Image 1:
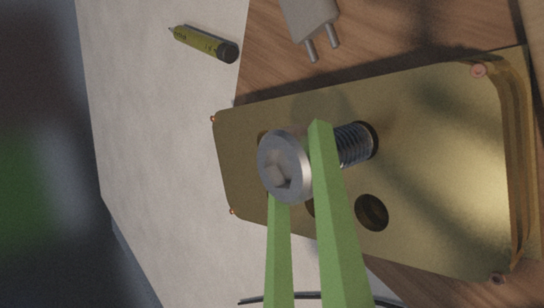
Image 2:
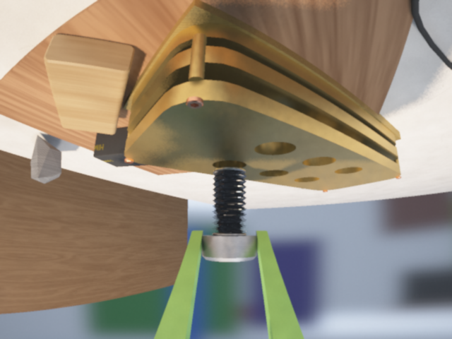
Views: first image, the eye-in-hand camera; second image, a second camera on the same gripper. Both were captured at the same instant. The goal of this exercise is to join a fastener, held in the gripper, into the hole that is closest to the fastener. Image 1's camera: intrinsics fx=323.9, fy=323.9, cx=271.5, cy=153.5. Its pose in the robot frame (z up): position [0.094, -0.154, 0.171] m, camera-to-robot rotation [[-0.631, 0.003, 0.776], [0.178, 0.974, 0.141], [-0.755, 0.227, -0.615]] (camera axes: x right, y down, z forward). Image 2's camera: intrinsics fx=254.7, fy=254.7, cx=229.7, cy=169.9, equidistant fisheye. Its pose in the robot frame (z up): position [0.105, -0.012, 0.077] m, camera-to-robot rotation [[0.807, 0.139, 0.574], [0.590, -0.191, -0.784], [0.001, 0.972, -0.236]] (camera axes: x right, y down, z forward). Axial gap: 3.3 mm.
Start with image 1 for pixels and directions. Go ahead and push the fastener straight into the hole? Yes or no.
Yes. It's lined up and straight, so guide it straight in.
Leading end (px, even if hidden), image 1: (356, 142)
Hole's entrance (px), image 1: (360, 140)
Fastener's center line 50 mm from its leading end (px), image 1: (280, 168)
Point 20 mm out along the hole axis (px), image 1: (334, 149)
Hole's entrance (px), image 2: (229, 165)
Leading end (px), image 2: (229, 170)
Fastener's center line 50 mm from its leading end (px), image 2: (229, 256)
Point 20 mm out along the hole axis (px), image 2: (229, 198)
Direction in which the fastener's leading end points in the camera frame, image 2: [0.00, -0.97, 0.24]
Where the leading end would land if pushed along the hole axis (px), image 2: (229, 165)
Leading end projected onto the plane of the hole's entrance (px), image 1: (360, 140)
